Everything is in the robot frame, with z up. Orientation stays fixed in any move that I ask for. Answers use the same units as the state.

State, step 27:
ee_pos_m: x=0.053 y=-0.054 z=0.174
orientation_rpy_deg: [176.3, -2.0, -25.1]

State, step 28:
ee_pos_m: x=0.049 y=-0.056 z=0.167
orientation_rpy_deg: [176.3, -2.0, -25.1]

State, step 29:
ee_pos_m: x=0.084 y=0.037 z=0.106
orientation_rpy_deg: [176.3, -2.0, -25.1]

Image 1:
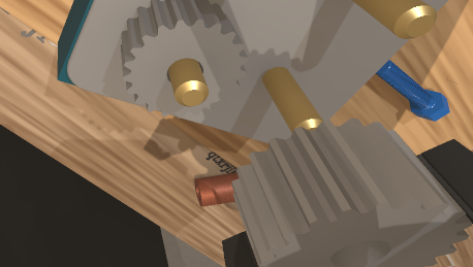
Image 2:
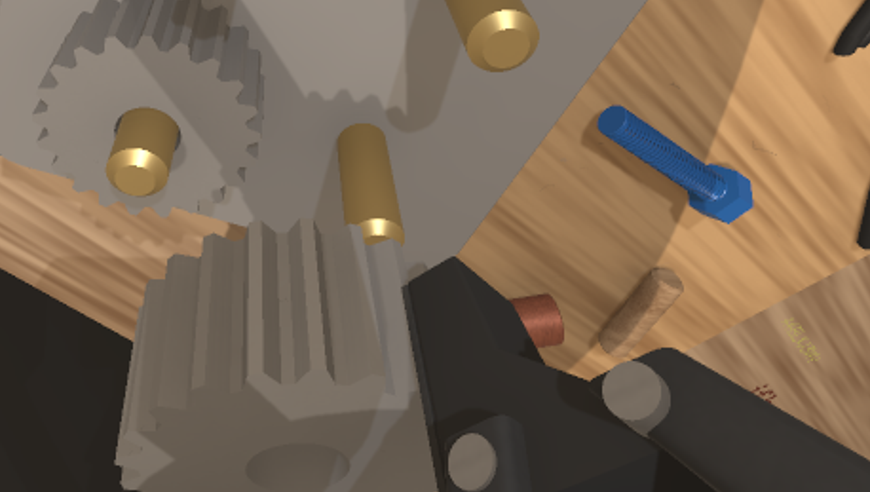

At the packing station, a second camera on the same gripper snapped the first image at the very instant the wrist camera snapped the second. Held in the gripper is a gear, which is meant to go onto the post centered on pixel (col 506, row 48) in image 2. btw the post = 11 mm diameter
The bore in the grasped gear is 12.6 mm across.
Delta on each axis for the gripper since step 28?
x=0.035 y=0.093 z=-0.061

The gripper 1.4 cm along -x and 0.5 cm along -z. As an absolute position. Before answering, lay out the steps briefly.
Now at x=0.084 y=0.037 z=0.106
Move by x=-0.014 y=0.000 z=-0.005
x: 0.084 - 0.014 = 0.070
y: 0.037 + 0.000 = 0.037
z: 0.106 - 0.005 = 0.101
Answer: x=0.070 y=0.037 z=0.101
